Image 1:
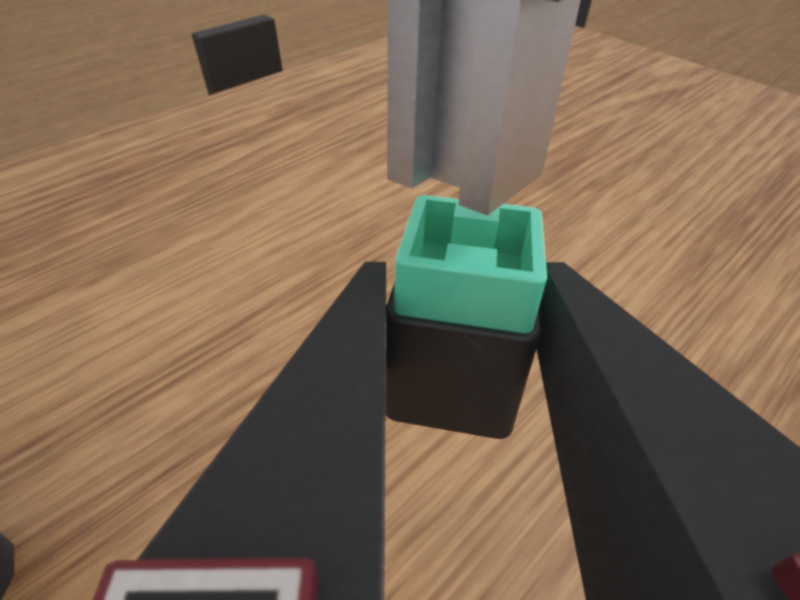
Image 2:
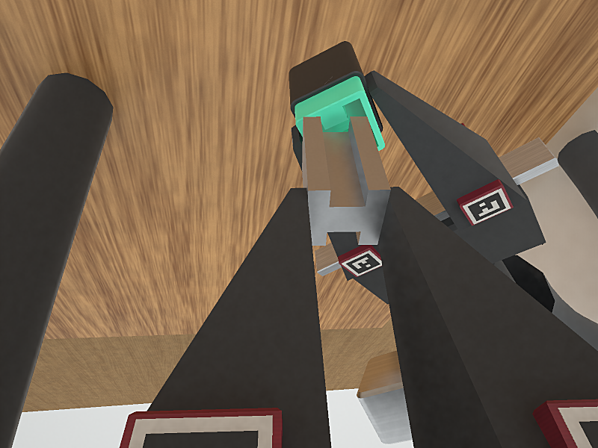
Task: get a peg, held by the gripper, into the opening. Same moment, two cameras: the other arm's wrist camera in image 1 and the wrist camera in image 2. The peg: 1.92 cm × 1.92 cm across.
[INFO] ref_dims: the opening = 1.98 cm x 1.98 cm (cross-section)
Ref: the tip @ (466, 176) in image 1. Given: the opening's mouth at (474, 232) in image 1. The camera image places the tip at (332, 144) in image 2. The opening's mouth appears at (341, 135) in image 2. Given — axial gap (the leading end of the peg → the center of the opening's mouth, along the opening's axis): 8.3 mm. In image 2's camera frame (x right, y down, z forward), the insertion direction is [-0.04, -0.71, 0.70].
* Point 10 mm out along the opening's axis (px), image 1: (482, 178)
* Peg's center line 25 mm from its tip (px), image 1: (485, 7)
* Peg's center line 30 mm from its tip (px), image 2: (343, 208)
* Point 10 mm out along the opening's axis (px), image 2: (345, 152)
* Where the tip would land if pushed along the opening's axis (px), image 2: (330, 130)
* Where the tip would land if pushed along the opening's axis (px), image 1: (460, 219)
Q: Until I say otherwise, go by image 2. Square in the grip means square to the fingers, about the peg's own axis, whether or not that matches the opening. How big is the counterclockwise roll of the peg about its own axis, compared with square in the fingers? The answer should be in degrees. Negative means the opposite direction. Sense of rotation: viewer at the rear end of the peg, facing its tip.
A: 0
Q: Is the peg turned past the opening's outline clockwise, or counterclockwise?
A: clockwise
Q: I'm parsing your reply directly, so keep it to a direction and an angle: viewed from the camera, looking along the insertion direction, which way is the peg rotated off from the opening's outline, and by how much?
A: clockwise 27°
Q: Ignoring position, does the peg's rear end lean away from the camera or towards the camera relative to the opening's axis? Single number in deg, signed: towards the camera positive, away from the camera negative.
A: 0
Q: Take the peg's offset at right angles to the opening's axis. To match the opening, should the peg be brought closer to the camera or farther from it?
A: Farther
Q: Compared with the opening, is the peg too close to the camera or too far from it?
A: Too close
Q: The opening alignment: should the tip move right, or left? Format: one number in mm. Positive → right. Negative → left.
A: +3
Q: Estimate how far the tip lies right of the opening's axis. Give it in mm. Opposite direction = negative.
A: -3
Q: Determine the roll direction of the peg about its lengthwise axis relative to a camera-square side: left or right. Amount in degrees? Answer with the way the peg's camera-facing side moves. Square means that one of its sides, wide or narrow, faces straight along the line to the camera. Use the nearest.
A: Right, 12°
